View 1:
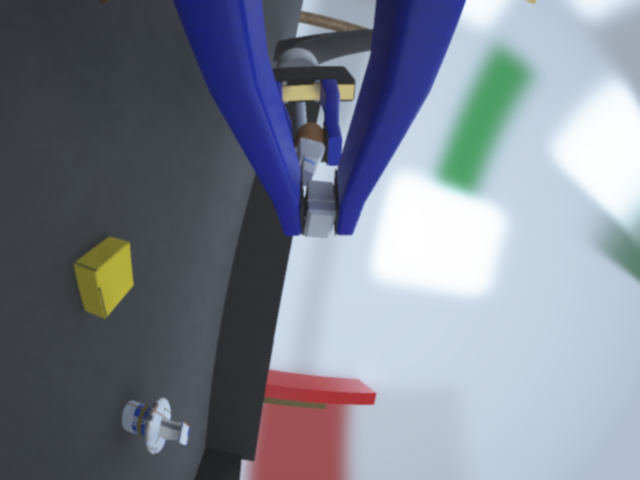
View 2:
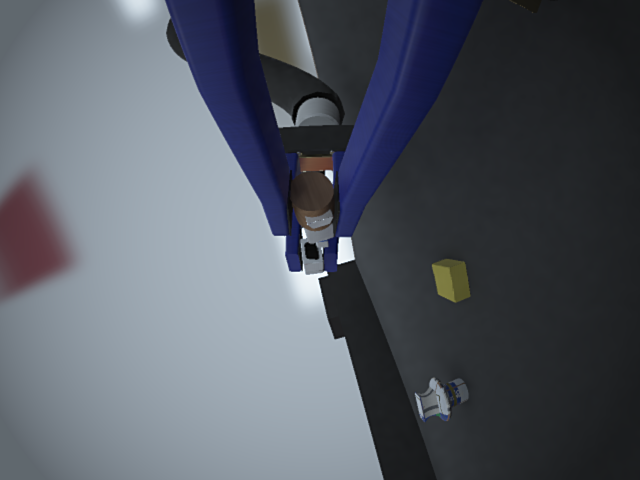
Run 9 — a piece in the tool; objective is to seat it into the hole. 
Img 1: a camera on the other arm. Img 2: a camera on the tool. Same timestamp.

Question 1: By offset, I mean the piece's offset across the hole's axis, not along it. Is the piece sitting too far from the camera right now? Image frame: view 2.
Yes

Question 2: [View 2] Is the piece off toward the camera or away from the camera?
away from the camera

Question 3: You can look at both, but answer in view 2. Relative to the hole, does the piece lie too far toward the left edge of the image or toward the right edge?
It lies too far toward the right edge.

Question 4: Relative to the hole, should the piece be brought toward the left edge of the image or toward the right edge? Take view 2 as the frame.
It should be brought toward the left edge.

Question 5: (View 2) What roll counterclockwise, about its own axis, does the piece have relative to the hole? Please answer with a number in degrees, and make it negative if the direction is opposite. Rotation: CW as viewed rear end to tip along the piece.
+9

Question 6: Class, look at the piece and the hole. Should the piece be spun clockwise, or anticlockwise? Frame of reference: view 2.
clockwise
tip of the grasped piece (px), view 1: x=305, y=178
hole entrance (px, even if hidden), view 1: x=317, y=194
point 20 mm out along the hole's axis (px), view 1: x=316, y=173
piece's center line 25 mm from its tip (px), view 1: x=308, y=156
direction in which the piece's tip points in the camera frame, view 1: [-0.04, 0.75, -0.66]
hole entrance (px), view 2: x=311, y=250
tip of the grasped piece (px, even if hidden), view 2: x=320, y=239
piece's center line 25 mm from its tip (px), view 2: x=317, y=221
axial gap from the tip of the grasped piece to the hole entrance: 11.9 mm
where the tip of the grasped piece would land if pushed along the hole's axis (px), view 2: x=321, y=247
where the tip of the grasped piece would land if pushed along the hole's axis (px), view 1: x=305, y=192
